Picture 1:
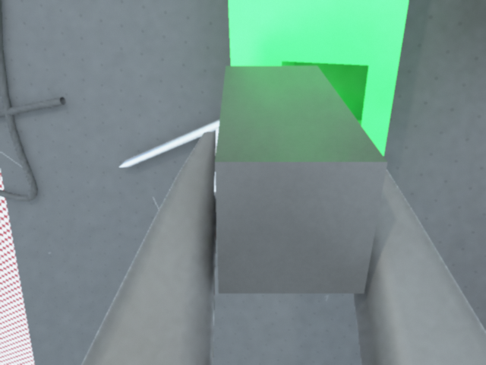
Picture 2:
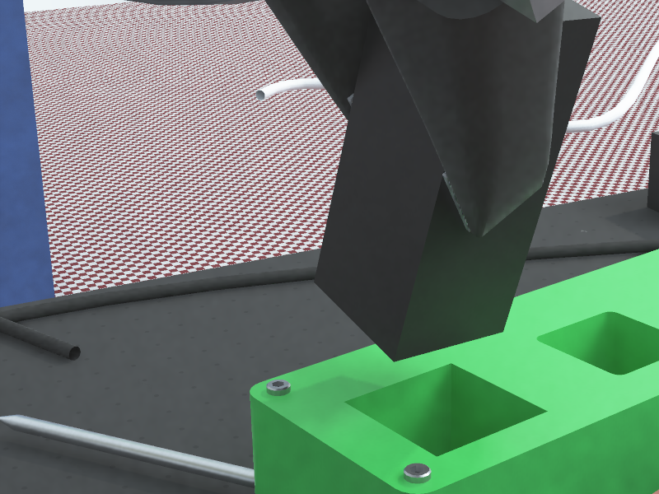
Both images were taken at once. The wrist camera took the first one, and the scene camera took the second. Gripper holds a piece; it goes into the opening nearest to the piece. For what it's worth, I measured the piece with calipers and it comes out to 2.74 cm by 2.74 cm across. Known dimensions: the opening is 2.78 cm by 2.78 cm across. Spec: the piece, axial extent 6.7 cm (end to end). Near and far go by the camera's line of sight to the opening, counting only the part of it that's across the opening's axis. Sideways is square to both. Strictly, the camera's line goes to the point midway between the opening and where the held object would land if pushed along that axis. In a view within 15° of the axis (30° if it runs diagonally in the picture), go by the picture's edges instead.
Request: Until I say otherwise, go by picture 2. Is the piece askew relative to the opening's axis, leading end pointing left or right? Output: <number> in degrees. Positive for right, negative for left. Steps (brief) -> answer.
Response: Leading end at [408, 307]
30 mm back along its center line: [442, 176]
If it were straight, that would be at [407, 161]
The difference has a component of 35.1 px right
At about 5.32 px/mm, that's 35.1 / 5.32 = 6.6 mm
Its rear end leans asin(6.6 / 30) = 13° that way, so its leading end points left
=> -13
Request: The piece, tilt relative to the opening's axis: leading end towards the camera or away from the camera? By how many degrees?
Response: away, 11°
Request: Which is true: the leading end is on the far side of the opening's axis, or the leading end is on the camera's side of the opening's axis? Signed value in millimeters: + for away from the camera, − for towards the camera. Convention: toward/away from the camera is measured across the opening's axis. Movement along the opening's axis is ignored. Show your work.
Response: Picture 2: leading end at [408, 307], opening at [444, 406]
Picture 1: leading end at [270, 109], opening at [321, 104]
Let g be the gap along the axis, d the offset away from picture 2's camera, and s the offset to the right in picture 2
s ≈ -7.1 mm
In picture 2 it looks 19.5 mm out along the axis: 0.89 g + 0.46 d + 0.01 s = 19.5
In picture 1 it looks -14.4 mm across the axis (right is positive): -0.9 d + 0.44 s = -14.4
Solving: g = 15.5 mm, d = 12.5 mm
=> 12.5
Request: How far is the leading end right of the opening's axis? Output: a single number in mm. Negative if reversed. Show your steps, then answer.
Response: Leading end at [408, 307], opening at [444, 406]
Gap along the axis ≈ 15.5 mm
Pushed straight in, it lands at [408, 377]
Its miss has a component of 36.0 px left
Scale that way ≈ 5.07 px/mm
Offset = 36.0 / 5.07 = 7.1 mm
=> -7.1
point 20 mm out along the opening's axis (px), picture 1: [313, 127]
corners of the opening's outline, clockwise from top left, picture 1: [281, 61], [368, 65], [358, 145], [279, 137]
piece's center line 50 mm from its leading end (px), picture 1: [286, 186]
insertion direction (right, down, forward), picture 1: [0.28, -0.49, 0.83]
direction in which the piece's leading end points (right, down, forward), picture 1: [0.00, -0.46, 0.89]
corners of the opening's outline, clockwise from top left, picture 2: [343, 401], [451, 363], [547, 411], [436, 456]
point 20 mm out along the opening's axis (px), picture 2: [445, 311]
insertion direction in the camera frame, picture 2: [0.03, 0.94, 0.34]
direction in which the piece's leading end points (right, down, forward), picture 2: [-0.18, 0.84, 0.52]
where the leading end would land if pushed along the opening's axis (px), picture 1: [280, 93]
